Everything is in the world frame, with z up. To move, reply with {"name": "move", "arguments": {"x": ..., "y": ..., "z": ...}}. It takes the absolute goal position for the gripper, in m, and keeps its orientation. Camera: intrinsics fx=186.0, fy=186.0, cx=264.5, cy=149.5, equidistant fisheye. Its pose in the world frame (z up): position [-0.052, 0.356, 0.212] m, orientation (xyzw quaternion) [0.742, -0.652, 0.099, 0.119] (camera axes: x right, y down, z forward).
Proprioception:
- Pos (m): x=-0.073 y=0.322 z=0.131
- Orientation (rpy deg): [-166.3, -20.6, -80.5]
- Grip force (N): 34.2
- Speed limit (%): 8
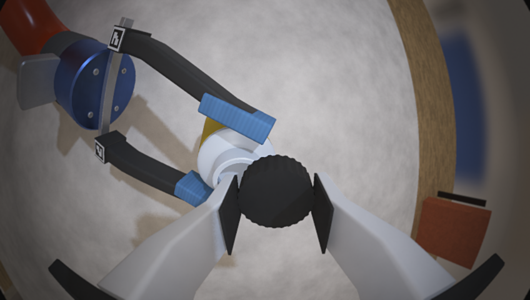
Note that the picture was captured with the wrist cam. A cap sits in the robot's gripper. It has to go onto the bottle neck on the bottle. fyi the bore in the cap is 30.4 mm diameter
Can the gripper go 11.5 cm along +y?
{"name": "move", "arguments": {"x": -0.073, "y": 0.437, "z": 0.131}}

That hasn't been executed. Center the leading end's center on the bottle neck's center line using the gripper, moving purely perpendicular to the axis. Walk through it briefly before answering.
Now at x=-0.073 y=0.322 z=0.131
Move by x=-0.003 y=0.018 z=-0.001
x: -0.073 - 0.003 = -0.076
y: 0.322 + 0.018 = 0.340
z: 0.131 - 0.001 = 0.130
So: {"name": "move", "arguments": {"x": -0.076, "y": 0.340, "z": 0.130}}
